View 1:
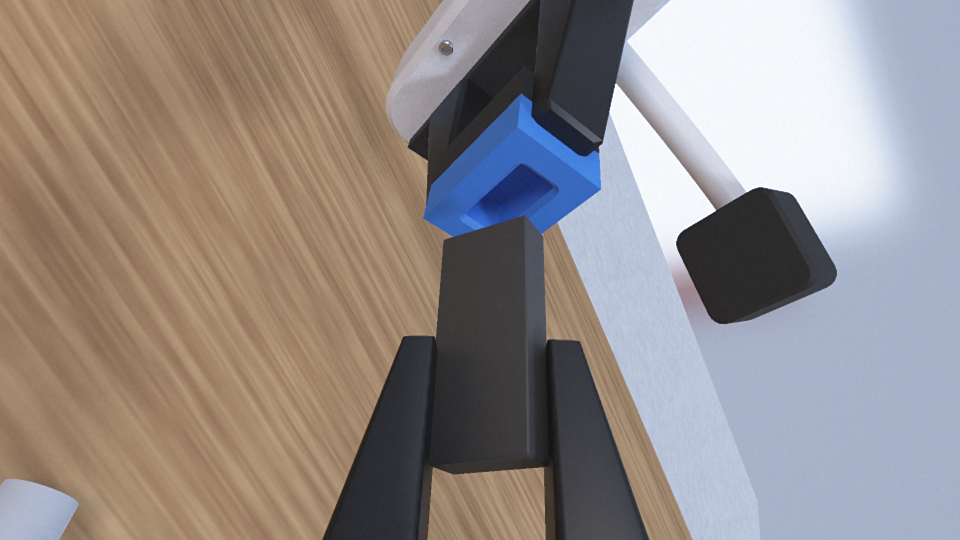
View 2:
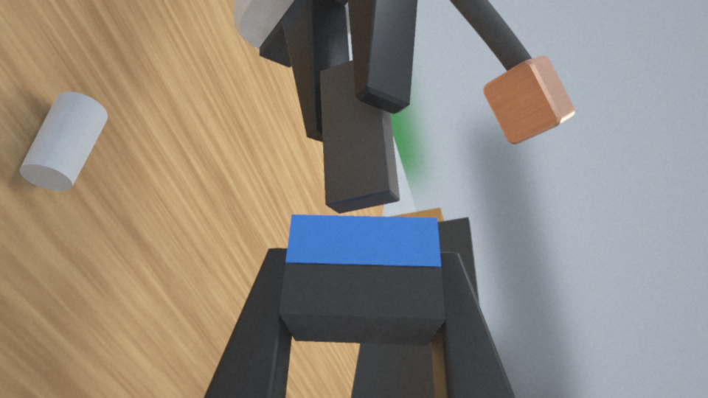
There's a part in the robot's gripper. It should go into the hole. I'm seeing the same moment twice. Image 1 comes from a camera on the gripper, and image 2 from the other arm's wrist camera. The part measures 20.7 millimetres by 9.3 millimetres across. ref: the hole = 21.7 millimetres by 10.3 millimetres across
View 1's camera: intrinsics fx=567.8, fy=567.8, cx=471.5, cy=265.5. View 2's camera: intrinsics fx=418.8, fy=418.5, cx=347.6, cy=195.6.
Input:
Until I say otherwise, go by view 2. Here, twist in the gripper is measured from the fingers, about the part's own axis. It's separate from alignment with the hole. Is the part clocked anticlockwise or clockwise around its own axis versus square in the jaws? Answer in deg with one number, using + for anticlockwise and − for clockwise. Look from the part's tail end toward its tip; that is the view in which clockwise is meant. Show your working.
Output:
Across its tip, its midline runs from (333, 210) to (394, 197)
Square in the fingers, that would run from (343, 213) to (384, 192)
So it's rolled about 29° anticlockwise
Answer: 29
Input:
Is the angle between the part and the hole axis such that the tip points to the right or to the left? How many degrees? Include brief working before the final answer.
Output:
Tip at (362, 203)
30 mm back along its center line: (356, 117)
If it were straight, that would be at (364, 126)
The difference has a component of 8.4 px to the left
At about 3.04 px/mm, that's 8.4 / 3.04 = 2.8 mm
Its tail end leans asin(2.8 / 30) = 5° that way, so its tip points to the right
Answer: 5° right
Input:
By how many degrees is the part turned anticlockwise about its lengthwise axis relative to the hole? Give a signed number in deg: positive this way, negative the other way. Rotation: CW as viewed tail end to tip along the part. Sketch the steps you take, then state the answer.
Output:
Across its tip, its midline runs from (333, 210) to (394, 197)
Matched to the hole, that would run from (329, 205) to (395, 201)
So it's rolled about 23° clockwise
Answer: -23
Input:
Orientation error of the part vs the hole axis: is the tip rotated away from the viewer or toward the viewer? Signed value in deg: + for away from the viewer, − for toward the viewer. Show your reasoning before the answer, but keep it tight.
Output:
Tip at (362, 203)
30 mm back along its center line: (356, 117)
If it were straight, that would be at (364, 126)
The difference has a component of 10.2 px toward the viewer
At about 2.04 px/mm, that's 10.2 / 2.04 = 5.0 mm
Its tail end leans asin(5.0 / 30) = 10° that way, so its tip points away from the viewer
Answer: 10
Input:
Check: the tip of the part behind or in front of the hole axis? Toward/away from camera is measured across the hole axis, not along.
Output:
behind
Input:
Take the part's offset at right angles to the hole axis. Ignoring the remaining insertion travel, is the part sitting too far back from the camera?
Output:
Yes.
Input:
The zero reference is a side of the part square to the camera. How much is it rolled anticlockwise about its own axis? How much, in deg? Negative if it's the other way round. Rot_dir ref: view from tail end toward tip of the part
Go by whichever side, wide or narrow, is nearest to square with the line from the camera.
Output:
-21
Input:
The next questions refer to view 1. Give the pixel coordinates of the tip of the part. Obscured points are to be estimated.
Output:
(492, 236)
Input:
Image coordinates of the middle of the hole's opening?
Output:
(507, 204)
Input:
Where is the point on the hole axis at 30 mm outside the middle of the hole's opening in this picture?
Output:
(496, 303)
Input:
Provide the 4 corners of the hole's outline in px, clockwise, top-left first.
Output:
(463, 217), (521, 166), (554, 190), (495, 237)
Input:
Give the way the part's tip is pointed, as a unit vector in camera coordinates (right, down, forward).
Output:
[0.04, -0.85, 0.52]
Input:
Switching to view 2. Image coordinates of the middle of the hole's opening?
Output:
(363, 237)
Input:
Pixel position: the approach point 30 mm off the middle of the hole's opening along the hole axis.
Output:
(365, 151)
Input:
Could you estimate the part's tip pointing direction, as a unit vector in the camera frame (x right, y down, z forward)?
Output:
[0.06, 0.93, -0.37]
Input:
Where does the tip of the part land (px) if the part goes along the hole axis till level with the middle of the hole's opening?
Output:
(361, 242)
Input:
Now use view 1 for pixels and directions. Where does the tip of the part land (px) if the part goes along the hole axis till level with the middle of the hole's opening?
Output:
(497, 199)
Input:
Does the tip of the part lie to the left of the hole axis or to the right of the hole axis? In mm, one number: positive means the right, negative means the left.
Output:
-2.5
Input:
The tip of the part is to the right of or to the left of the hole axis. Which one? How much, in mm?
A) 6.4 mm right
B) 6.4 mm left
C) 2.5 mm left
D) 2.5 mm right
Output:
C
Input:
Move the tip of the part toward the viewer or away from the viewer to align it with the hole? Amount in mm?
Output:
1.2 mm away
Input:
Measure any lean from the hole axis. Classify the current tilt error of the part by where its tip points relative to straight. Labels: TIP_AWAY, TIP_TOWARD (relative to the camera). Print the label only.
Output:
TIP_TOWARD
